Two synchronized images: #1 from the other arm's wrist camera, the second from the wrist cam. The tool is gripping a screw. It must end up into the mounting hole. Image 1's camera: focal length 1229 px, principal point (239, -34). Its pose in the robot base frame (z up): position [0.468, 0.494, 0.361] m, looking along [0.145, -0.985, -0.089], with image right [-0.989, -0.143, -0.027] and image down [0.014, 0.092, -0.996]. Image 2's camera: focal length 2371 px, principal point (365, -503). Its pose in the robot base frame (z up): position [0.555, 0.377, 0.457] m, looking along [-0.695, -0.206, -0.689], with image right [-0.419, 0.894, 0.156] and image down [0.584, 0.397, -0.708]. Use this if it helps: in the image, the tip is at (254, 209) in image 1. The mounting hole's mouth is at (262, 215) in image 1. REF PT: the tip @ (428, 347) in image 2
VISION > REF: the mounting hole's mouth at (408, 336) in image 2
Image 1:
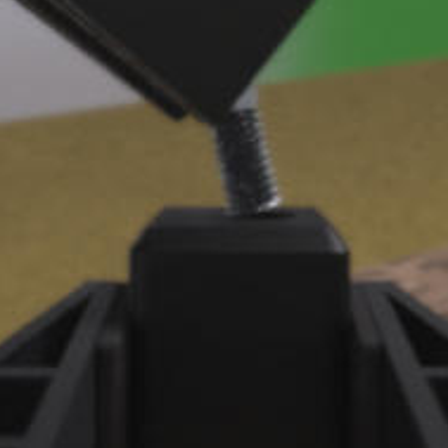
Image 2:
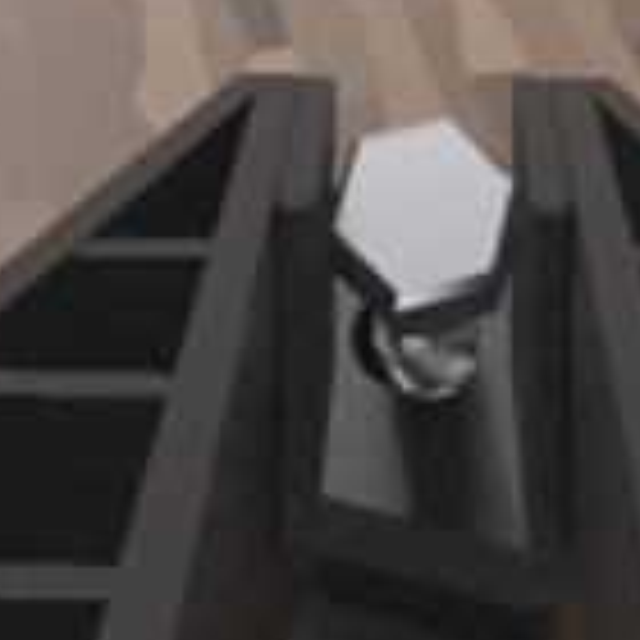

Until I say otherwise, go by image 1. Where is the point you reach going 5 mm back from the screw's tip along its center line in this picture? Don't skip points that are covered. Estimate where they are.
(243, 161)
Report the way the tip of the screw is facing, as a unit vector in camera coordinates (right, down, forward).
[0.23, 0.97, -0.05]
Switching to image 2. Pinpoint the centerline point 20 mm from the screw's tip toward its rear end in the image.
(424, 228)
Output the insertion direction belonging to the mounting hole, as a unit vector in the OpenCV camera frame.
[0.01, 0.77, 0.64]
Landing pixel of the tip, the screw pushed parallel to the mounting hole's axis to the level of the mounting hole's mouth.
(428, 354)
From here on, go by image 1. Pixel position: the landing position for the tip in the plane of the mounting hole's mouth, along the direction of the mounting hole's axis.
(254, 216)
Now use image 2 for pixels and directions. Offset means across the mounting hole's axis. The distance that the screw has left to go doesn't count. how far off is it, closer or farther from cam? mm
closer, 1.2 mm
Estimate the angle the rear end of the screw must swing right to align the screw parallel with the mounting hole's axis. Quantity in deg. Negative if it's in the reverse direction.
1
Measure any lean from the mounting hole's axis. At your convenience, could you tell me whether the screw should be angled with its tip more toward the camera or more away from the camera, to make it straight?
Toward
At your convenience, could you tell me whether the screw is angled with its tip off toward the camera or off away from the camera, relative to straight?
Away
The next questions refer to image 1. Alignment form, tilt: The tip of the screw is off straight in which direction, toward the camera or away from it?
The tip is off straight by 3° away from the camera.
